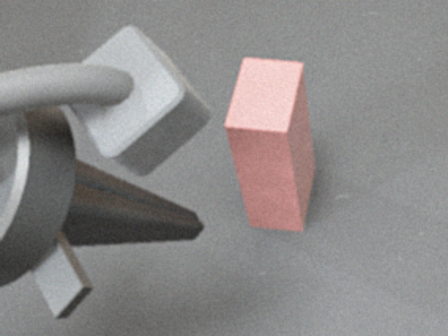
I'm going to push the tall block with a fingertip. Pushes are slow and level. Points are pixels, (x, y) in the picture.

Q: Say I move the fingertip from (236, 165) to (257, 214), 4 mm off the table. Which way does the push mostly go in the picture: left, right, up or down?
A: down

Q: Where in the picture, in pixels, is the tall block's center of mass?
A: (275, 149)

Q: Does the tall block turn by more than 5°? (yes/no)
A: yes
